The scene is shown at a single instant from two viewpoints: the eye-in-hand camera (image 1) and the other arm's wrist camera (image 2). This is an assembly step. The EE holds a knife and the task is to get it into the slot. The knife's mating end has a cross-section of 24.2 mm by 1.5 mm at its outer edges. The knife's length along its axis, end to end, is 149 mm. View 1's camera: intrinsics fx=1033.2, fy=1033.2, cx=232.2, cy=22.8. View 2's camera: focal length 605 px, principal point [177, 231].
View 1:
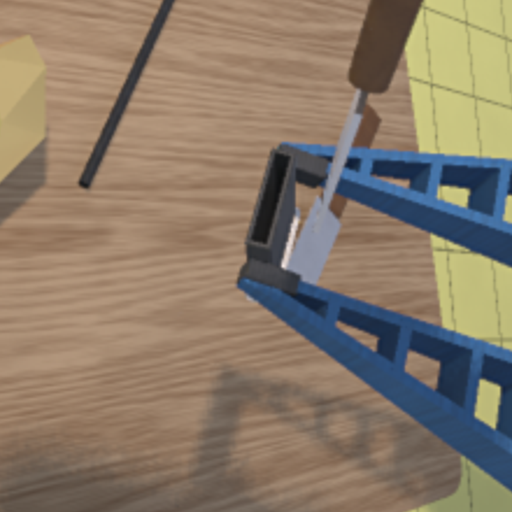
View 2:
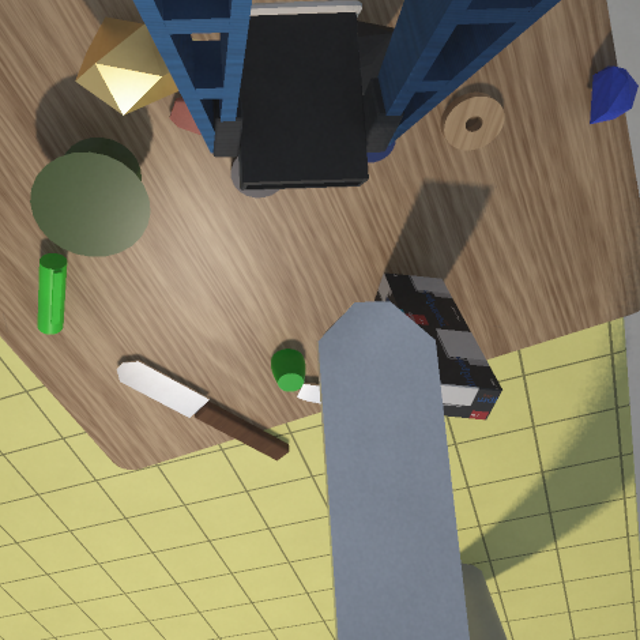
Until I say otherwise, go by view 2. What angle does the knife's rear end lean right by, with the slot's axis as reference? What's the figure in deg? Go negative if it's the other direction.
0
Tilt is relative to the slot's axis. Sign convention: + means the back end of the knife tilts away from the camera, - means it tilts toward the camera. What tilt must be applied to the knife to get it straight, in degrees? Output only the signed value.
+6
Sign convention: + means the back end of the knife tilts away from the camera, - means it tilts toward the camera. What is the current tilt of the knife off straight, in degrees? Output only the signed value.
-6
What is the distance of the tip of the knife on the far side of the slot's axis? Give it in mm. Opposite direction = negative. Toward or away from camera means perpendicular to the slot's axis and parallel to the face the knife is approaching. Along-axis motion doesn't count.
-14
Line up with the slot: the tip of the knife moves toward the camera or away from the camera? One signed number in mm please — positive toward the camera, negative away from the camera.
-14
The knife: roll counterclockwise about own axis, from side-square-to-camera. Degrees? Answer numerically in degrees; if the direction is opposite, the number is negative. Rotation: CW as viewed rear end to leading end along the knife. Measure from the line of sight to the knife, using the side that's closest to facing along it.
-19
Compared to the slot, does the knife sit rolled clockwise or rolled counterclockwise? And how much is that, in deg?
Clockwise, 2°
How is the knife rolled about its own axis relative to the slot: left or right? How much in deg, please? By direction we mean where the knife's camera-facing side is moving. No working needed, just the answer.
Right, 2°
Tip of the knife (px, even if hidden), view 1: [323, 200]
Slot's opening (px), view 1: [271, 197]
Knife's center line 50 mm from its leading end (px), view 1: [357, 107]
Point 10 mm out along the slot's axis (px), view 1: [270, 182]
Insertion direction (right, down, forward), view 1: [0.05, 0.54, 0.84]
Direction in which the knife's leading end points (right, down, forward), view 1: [-0.06, 0.53, 0.84]
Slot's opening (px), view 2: [303, 185]
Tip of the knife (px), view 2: [372, 302]
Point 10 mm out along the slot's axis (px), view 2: [305, 226]
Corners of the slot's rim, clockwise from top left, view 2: [247, 185], [362, 181], [357, 185], [245, 189]
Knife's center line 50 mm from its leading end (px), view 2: [396, 566]
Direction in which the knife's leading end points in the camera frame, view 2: [-0.01, -0.97, 0.25]
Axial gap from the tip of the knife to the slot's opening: 29 mm
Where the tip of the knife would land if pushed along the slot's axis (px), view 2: [362, 167]
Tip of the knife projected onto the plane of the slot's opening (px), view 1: [321, 242]
